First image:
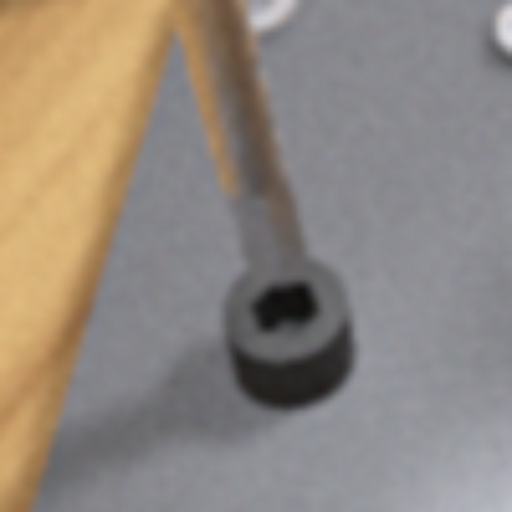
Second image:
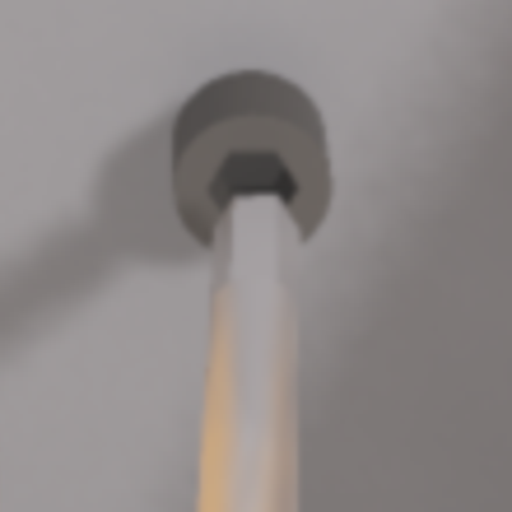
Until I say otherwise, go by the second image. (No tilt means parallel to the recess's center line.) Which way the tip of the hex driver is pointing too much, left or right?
It points too much to the right.

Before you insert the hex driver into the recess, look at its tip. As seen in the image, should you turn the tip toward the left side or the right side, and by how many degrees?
The left side, 2.7 degrees

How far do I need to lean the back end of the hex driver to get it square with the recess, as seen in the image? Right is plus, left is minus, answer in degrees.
2.7°
